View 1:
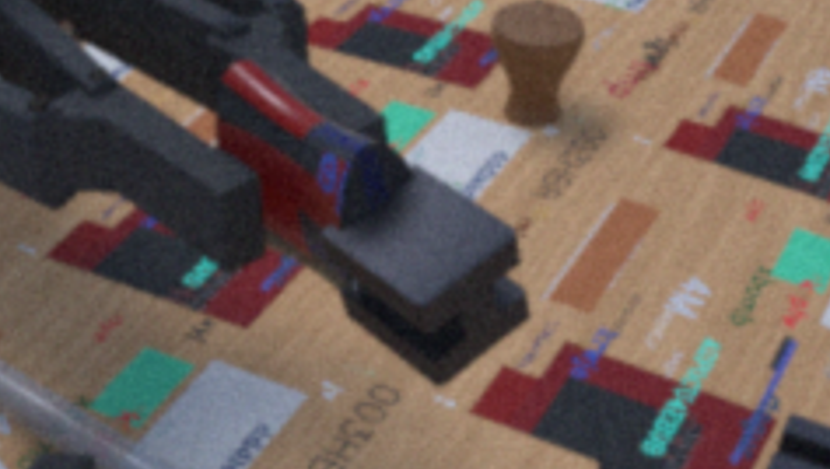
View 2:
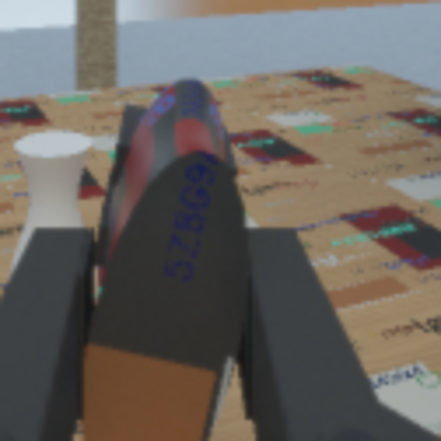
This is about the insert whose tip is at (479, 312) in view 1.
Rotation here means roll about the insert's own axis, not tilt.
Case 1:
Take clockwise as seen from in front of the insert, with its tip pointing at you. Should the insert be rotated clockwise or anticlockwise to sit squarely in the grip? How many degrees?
clockwise, 13°
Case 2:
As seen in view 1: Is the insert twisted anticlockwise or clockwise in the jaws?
anticlockwise
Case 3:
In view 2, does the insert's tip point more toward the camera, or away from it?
away
